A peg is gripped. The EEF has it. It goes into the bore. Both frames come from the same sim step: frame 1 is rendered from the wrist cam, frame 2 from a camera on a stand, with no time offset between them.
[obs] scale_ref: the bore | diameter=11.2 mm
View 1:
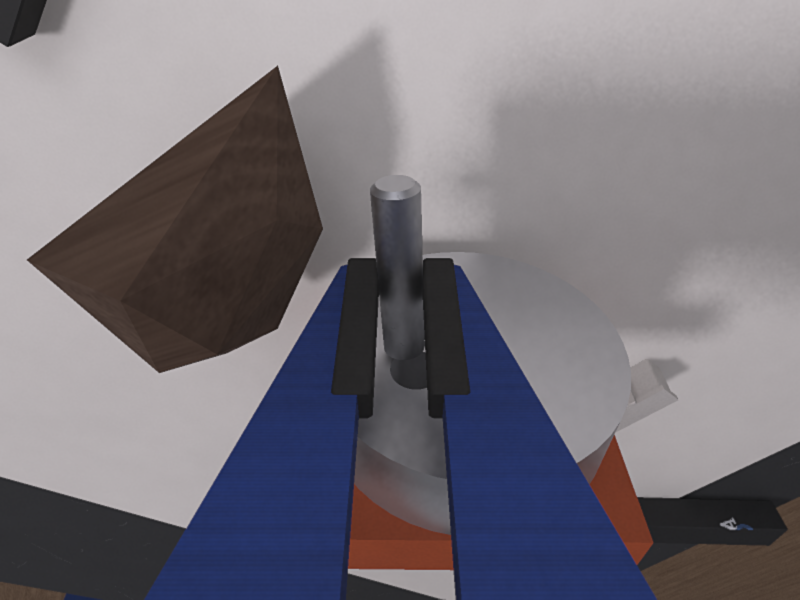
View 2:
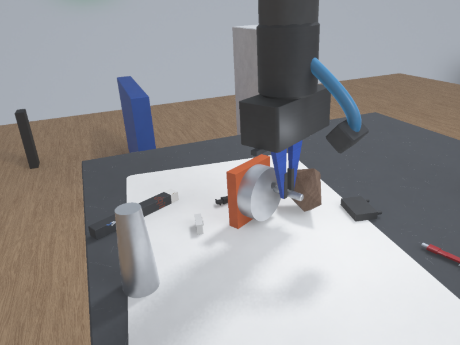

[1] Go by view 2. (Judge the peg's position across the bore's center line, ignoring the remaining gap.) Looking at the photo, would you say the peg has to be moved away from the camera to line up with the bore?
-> No
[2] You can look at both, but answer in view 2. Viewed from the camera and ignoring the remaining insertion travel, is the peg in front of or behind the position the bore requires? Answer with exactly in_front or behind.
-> behind
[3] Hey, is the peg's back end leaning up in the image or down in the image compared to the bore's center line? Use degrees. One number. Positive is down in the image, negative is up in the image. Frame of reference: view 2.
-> 2
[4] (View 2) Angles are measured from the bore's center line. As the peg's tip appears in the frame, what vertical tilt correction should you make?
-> Tip tilted down
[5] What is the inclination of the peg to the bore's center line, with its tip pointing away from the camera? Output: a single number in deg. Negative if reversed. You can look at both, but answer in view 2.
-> -4
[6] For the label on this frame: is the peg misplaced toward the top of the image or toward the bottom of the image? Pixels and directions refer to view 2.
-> Bottom
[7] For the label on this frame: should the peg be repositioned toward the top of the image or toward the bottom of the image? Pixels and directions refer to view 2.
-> Top
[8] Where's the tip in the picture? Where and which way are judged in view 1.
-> (404, 349)
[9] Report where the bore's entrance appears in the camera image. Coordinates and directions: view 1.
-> (415, 369)
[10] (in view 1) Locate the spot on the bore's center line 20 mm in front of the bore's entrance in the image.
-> (417, 300)
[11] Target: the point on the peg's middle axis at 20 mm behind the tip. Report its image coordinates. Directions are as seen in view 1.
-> (400, 277)
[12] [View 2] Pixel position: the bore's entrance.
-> (273, 185)
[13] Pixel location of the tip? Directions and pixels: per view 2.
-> (274, 188)
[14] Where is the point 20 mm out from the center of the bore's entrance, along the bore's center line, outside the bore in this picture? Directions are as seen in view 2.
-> (286, 189)
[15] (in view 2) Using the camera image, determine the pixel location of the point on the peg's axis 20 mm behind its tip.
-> (288, 193)
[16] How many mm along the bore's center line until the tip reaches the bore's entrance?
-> 0 mm
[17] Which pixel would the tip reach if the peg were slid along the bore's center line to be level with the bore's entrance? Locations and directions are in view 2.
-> (274, 188)
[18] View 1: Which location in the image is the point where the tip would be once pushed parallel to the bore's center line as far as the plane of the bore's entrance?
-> (404, 350)
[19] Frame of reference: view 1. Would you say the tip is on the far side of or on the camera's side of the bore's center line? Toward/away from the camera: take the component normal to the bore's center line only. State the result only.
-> Far side
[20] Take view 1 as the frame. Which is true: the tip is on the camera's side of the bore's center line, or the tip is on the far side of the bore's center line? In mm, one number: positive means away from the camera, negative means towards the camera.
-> 6
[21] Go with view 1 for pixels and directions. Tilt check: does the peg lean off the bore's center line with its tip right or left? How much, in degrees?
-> 3° right
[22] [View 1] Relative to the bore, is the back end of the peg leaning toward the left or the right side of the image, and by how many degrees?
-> Toward the left side, 3 degrees
